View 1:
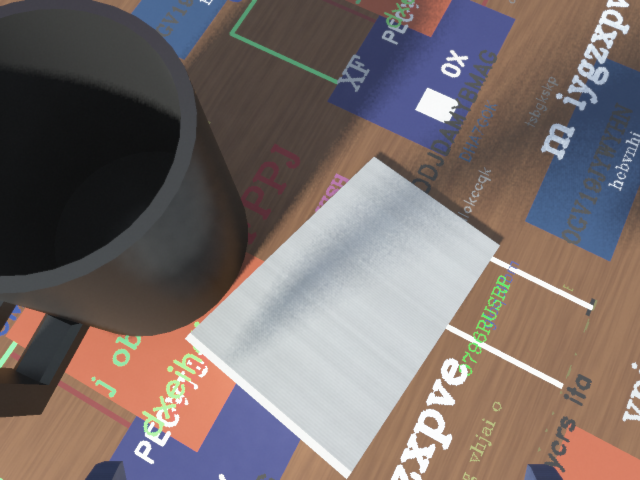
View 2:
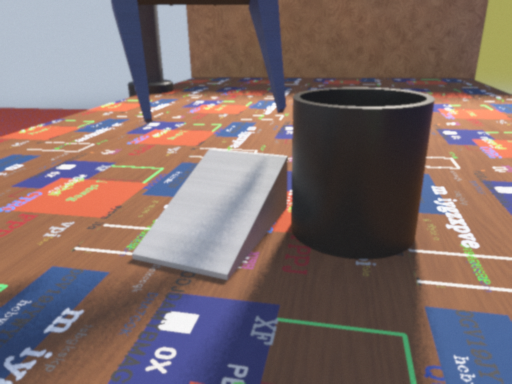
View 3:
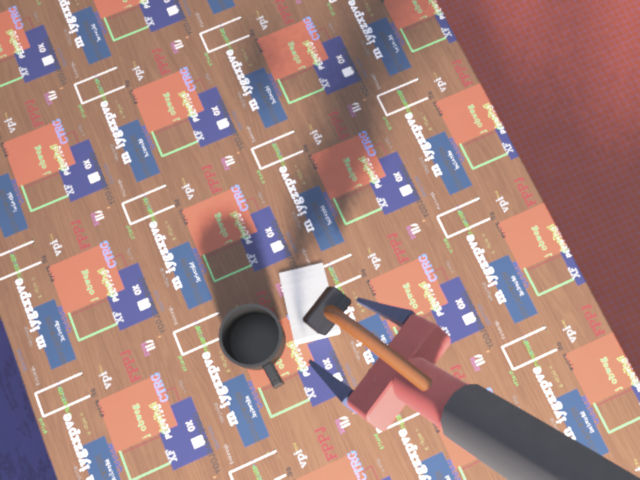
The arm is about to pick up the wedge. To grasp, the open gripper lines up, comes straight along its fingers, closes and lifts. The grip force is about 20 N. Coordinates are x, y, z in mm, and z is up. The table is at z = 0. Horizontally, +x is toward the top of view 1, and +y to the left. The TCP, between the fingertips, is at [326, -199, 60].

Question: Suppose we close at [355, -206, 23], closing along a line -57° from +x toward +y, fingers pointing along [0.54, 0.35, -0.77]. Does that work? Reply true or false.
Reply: false
